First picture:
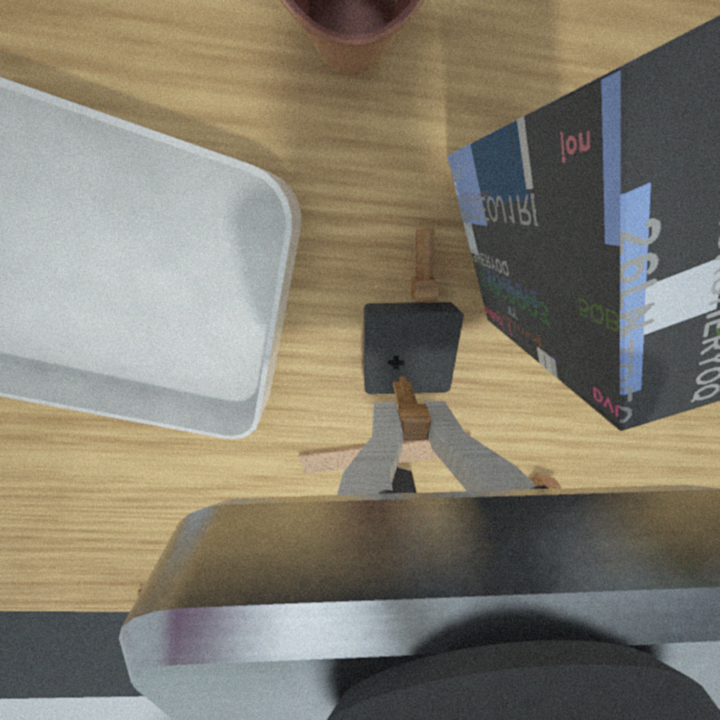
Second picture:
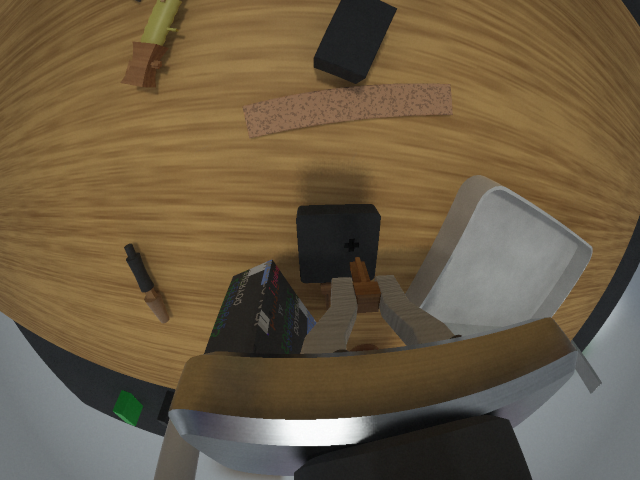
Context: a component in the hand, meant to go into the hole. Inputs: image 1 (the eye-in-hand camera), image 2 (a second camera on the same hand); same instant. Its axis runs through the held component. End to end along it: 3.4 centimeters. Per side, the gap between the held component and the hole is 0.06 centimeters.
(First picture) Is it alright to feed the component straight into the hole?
Yes. It's lined up and straight, so slide it straight in.
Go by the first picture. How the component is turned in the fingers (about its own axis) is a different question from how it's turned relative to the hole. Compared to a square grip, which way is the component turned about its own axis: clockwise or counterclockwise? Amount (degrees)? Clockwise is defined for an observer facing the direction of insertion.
0 degrees
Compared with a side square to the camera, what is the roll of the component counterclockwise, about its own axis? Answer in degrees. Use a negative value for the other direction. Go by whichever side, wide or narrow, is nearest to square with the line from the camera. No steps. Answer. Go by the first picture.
-17
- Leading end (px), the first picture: [401, 383]
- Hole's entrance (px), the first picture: [396, 362]
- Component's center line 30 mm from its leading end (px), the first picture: [413, 424]
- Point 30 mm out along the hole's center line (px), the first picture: [405, 394]
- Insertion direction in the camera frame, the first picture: [-0.03, -0.48, 0.88]
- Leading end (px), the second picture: [356, 263]
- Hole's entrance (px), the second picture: [351, 245]
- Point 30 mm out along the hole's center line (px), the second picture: [359, 273]
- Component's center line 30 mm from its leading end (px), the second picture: [366, 299]
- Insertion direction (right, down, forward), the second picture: [-0.03, -0.48, 0.88]
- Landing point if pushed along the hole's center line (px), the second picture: [351, 245]
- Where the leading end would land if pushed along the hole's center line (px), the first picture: [395, 362]
